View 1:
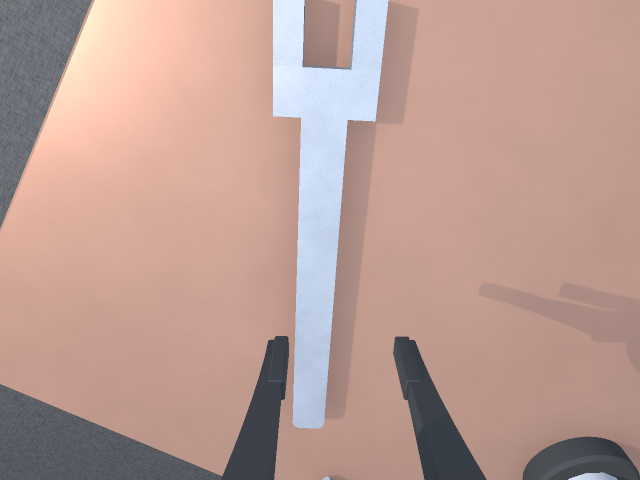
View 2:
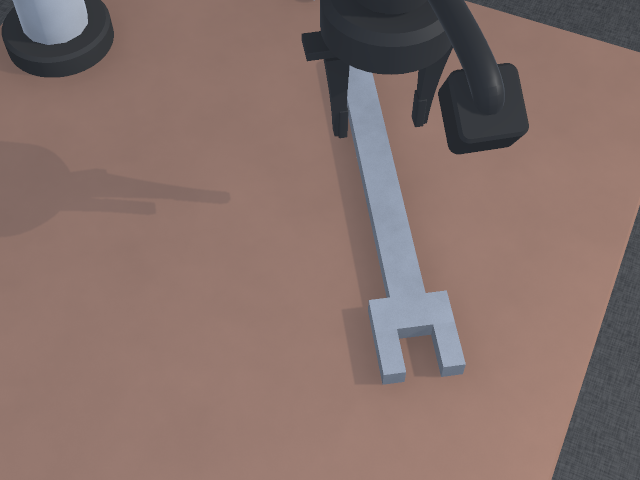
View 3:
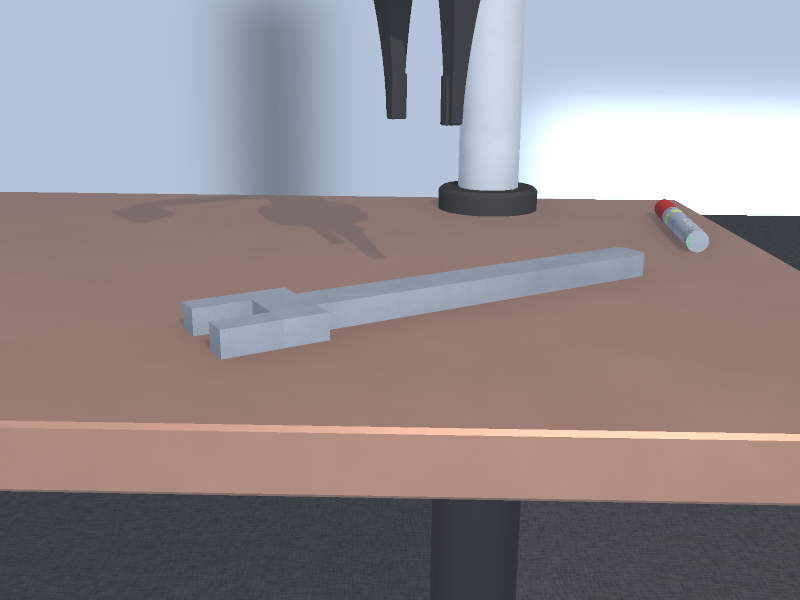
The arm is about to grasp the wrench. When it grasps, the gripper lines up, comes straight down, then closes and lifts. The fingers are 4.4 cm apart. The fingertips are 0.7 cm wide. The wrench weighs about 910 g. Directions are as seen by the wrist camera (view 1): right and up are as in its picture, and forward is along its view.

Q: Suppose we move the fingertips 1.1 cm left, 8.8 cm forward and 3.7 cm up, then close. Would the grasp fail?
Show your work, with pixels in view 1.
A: Open fingertips: [282, 250] and [352, 251]
Their height above the table: 0.5 cm
Way in: clear.
The fingers overlap it by 0.9 cm from their tips.
Width at the pads: 2.4 cm
Once gripped, the pads press on it head-on.
Weight: about 910 g
Center of mass: [317, 242], 0.7 cm horizontally from the middle of where it's gripped
The pads can hold that.
Answer: No.
